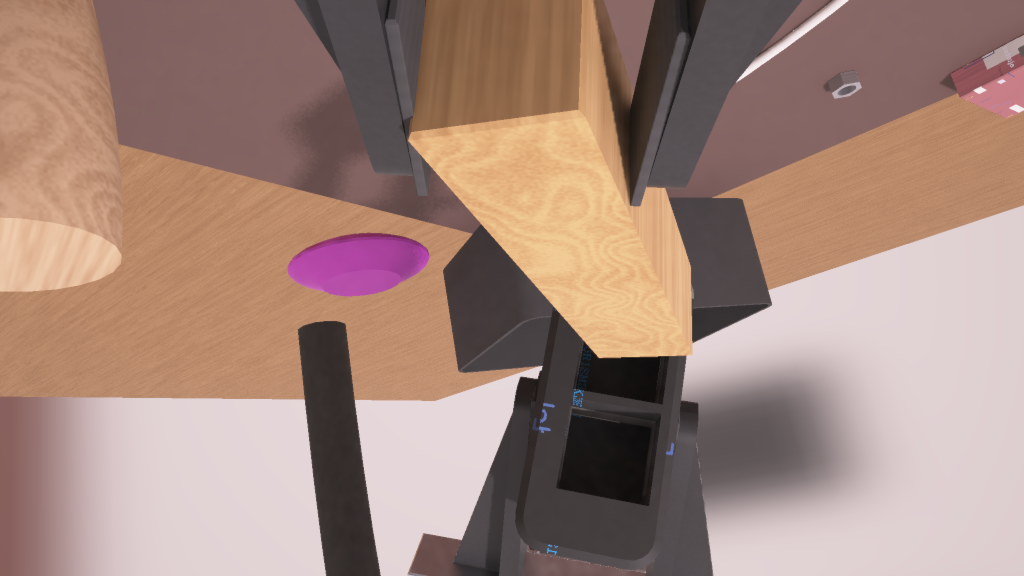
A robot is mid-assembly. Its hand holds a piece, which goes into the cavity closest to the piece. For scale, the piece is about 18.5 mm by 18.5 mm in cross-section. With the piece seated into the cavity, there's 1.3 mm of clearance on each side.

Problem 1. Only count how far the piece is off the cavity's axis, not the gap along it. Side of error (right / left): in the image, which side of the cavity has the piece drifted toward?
Right
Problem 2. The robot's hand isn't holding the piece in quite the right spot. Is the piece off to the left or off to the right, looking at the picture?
It's off to the right.
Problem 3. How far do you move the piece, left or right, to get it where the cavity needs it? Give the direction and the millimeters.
2.5 mm left
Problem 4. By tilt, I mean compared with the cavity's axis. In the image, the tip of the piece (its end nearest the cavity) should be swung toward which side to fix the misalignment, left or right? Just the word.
left
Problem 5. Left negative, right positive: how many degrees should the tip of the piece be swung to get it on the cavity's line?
-15°
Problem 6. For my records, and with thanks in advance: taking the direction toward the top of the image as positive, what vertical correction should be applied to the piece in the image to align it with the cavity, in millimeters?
-1.5 mm
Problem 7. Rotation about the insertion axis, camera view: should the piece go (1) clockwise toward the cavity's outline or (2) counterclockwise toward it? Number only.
1
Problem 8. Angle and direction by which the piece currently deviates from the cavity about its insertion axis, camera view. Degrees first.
8° counterclockwise
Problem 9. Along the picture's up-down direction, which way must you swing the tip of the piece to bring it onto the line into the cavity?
Upward
